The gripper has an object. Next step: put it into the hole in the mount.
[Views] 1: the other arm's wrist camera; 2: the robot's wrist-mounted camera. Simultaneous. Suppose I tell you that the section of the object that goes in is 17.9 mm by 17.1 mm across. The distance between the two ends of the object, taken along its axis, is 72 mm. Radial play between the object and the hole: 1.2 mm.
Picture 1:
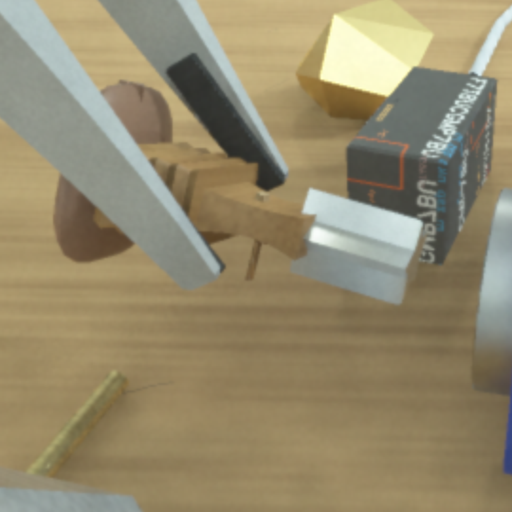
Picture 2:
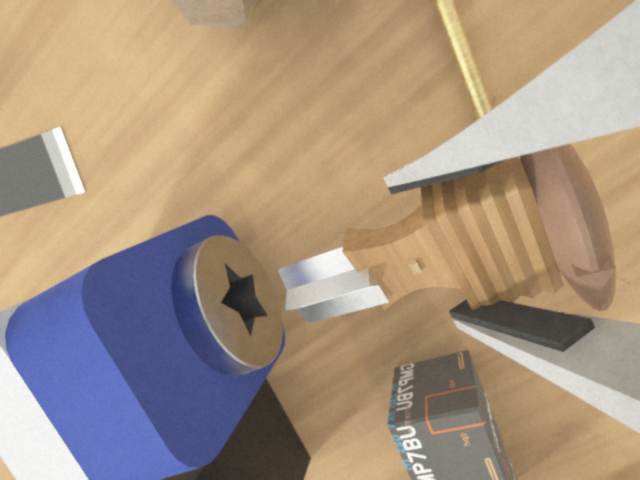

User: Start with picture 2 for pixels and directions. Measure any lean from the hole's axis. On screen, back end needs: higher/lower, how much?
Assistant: Higher, 5°

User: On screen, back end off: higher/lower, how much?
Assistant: Lower, 5°

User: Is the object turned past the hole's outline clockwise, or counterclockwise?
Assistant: counterclockwise

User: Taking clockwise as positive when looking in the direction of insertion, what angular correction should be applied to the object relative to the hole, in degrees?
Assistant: 26°

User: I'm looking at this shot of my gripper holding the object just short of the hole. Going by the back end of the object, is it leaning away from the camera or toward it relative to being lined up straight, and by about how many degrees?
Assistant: Toward the camera, 6°

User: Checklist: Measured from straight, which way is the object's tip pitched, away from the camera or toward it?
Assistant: The tip is pitched 6° away from the camera.

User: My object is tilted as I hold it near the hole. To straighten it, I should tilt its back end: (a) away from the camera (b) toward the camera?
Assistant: a

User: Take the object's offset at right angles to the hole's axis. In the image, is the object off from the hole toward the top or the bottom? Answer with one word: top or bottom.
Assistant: bottom

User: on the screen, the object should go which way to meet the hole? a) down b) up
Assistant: b
